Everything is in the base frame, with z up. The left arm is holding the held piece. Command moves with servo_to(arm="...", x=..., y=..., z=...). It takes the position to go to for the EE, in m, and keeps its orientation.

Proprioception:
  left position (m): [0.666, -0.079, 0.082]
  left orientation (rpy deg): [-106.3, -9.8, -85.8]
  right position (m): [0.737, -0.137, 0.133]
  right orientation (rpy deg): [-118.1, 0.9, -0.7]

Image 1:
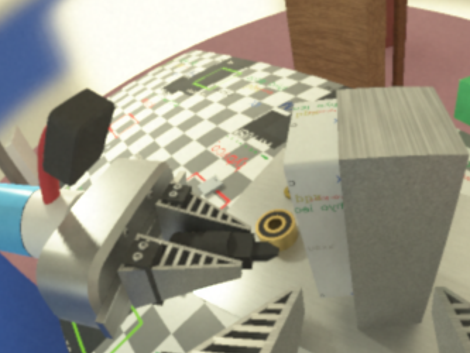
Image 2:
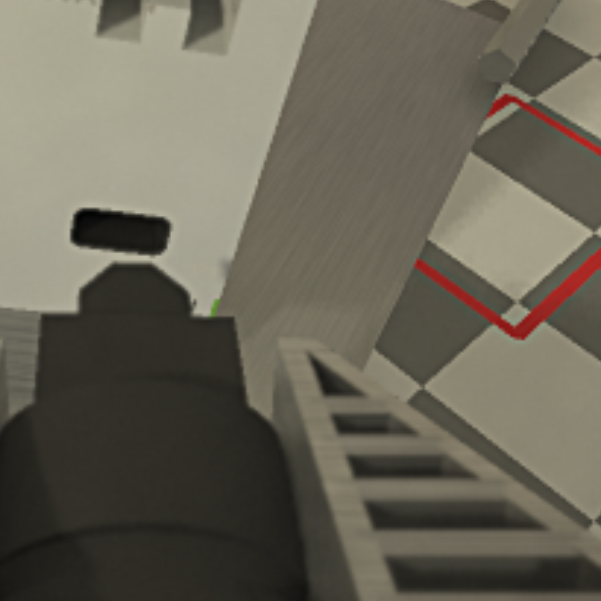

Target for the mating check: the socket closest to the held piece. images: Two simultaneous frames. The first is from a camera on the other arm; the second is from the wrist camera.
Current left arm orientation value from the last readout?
[-106.3, -9.8, -85.8]
